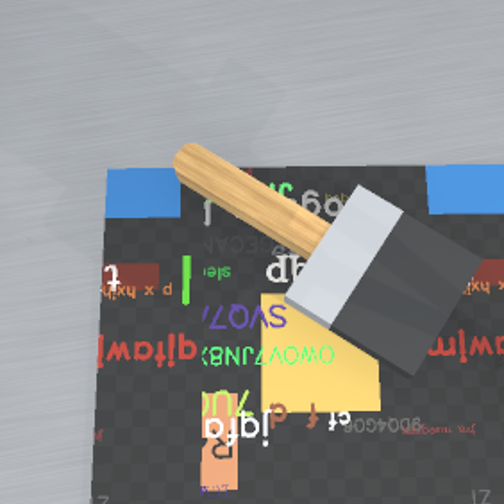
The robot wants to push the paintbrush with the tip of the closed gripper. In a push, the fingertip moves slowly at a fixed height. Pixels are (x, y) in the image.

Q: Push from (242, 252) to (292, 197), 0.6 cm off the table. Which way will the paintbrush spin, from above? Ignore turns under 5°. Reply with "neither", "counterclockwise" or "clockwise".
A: clockwise
